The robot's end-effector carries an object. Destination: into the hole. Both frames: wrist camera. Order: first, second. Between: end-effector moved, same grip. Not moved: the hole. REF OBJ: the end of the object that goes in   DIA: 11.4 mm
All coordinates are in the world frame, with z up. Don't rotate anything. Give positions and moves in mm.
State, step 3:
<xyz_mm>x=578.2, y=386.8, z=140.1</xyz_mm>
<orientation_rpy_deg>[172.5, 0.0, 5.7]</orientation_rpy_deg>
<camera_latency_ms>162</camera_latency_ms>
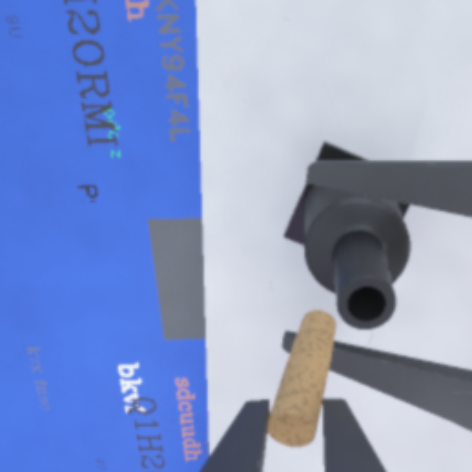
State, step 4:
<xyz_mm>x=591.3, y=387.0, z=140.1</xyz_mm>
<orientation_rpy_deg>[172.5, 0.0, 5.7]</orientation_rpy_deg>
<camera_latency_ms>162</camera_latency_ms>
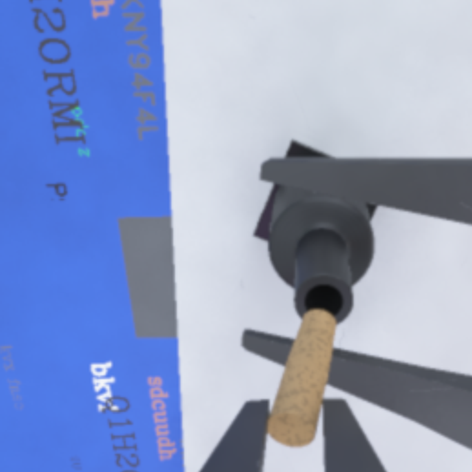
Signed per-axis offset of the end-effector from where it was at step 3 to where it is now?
x=13.1, y=0.2, z=0.0
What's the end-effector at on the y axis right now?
387.0
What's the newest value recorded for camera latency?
162 ms
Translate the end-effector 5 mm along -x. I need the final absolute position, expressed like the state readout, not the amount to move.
x=586.3, y=387.0, z=140.1
